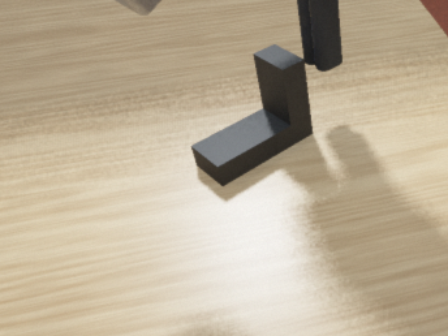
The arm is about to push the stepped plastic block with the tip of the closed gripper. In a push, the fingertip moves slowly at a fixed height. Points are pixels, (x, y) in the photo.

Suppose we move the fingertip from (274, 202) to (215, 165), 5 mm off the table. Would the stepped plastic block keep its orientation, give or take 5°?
No.
